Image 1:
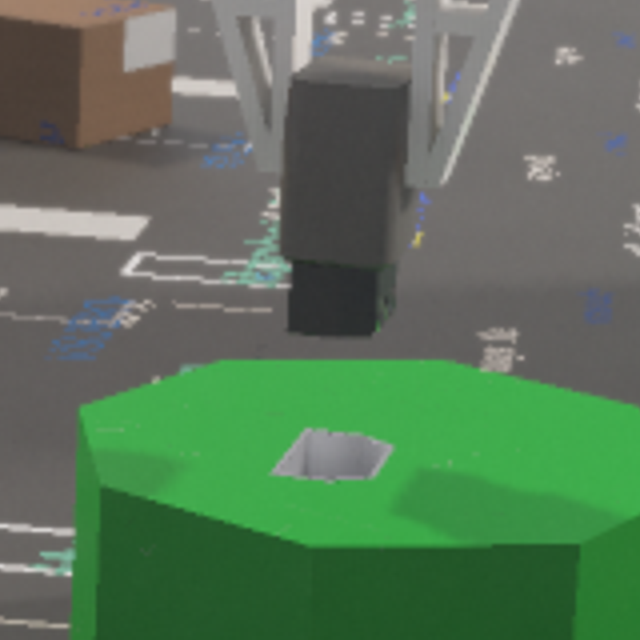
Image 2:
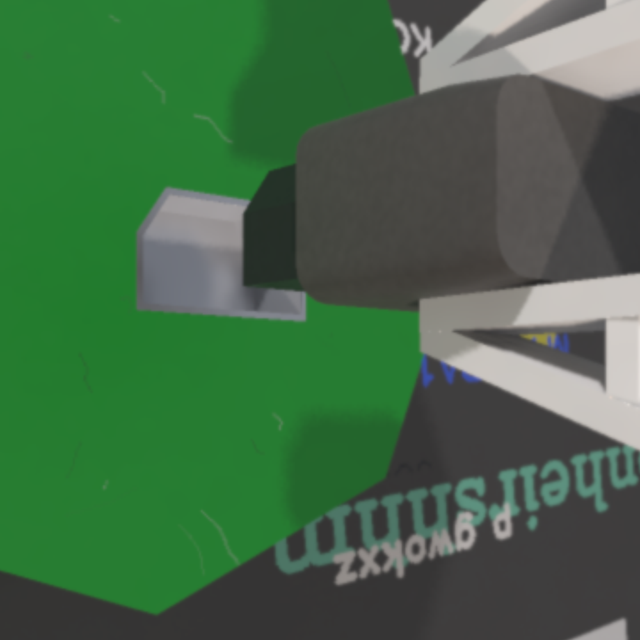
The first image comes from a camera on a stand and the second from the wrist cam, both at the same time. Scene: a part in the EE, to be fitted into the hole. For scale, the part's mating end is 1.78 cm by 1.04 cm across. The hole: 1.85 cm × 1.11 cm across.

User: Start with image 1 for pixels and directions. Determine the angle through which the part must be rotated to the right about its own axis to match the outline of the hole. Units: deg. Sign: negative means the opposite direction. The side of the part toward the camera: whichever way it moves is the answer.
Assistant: 0.0
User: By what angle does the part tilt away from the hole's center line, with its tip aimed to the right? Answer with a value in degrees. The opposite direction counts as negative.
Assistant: 0.0
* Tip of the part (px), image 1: (343, 320)
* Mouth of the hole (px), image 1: (336, 456)
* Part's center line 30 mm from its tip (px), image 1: (357, 83)
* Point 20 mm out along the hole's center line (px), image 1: (344, 302)
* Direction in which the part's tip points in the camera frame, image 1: [-0.06, 0.98, 0.20]
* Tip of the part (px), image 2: (325, 238)
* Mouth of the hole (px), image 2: (226, 256)
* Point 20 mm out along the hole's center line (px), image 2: (343, 235)
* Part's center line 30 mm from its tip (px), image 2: (571, 193)
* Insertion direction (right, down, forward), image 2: [-0.73, 0.00, 0.69]
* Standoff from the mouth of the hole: 18 mm
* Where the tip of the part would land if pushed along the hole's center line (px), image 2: (223, 256)
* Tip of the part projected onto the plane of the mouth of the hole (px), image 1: (336, 455)
